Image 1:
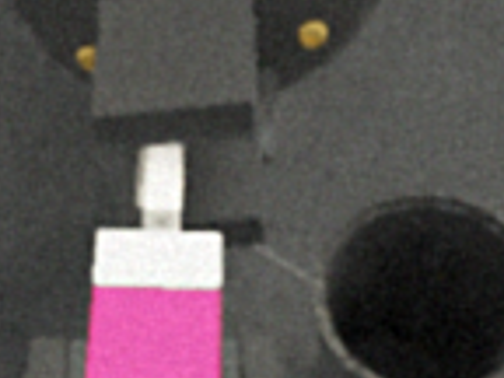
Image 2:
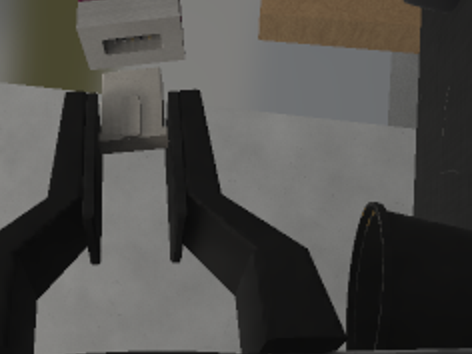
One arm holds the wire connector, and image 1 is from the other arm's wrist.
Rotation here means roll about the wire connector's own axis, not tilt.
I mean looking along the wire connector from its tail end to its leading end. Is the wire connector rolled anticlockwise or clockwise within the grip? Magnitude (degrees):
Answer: 8.3° anticlockwise
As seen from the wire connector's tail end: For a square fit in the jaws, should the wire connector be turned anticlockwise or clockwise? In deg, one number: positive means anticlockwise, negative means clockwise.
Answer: -8.3
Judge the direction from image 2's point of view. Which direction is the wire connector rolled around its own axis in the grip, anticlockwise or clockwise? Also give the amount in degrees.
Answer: 8.3° anticlockwise
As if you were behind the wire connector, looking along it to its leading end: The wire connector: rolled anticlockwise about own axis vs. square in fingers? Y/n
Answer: yes
